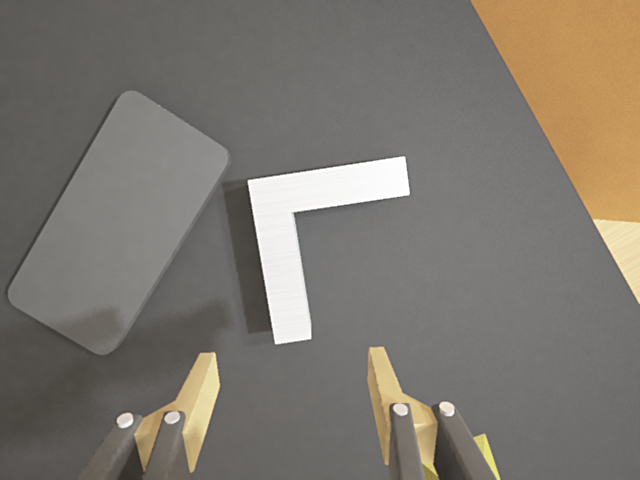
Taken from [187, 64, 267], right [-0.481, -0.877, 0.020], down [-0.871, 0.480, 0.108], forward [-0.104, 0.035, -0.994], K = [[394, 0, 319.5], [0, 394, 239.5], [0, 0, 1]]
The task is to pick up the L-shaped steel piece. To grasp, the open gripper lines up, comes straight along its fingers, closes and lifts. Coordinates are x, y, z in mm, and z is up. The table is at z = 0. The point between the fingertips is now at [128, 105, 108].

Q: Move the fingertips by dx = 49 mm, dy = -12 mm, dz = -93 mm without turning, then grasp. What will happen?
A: It's held firmly, and lifts cleanly.

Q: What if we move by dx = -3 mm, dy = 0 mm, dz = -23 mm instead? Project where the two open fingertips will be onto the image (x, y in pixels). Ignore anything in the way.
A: [232, 354] and [364, 350]

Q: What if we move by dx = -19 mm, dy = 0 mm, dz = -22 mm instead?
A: [248, 382] and [379, 378]

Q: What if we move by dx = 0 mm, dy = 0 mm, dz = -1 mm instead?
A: [217, 369] and [367, 364]

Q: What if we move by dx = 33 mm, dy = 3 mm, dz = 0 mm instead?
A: [170, 306] and [324, 301]
